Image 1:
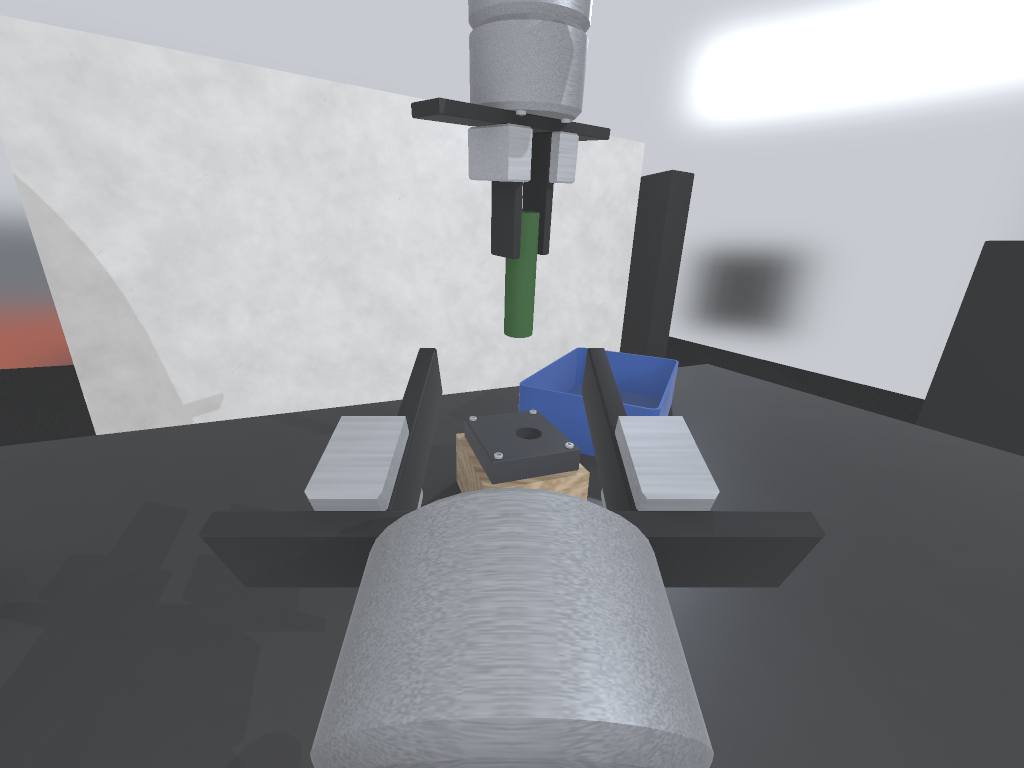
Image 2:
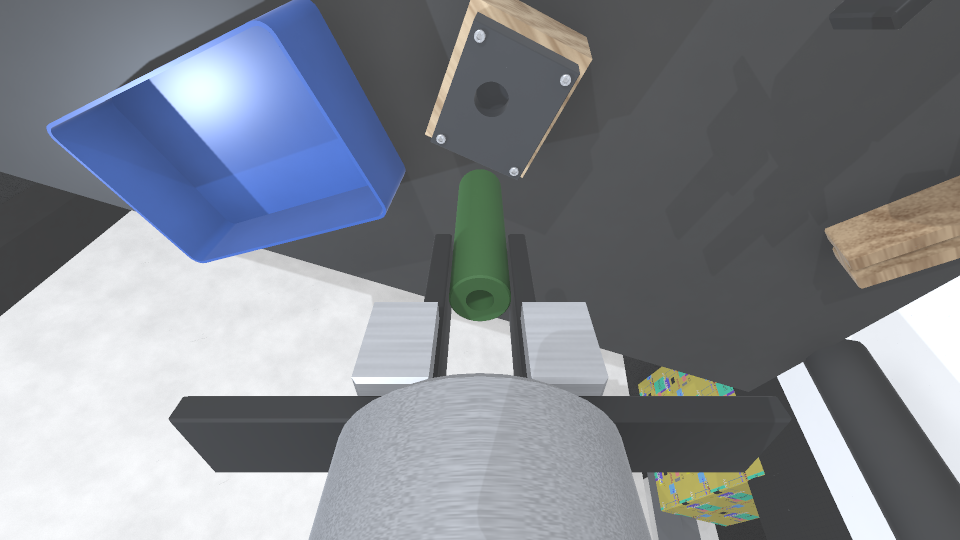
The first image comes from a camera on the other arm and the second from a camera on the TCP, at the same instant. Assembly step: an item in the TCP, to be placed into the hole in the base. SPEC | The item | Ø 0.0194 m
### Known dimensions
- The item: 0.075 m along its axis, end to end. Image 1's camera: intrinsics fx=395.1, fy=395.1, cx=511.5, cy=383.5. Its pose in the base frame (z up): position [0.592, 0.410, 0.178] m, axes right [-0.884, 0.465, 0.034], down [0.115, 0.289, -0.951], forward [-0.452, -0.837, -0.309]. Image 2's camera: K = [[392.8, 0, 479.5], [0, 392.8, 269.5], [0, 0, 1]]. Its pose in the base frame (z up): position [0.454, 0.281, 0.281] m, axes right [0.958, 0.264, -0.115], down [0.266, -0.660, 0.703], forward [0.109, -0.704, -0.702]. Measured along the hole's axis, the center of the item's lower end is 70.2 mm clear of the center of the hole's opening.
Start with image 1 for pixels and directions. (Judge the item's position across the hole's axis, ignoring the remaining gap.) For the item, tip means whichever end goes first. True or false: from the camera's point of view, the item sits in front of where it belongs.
False

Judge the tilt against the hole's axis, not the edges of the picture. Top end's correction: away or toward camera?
away

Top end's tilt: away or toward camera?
toward
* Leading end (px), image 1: [518, 333]
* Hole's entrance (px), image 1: [528, 433]
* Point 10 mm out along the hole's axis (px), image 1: [529, 420]
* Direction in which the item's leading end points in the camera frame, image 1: [-0.03, 0.89, 0.46]
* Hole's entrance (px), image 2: [491, 99]
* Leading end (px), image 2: [480, 189]
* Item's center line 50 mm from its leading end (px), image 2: [480, 252]
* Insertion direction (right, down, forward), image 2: [0.12, -0.70, 0.70]
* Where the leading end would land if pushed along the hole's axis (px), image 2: [493, 122]
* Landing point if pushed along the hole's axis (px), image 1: [514, 428]

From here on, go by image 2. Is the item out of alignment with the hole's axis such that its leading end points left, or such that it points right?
Left

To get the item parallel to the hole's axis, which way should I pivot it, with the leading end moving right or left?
Right
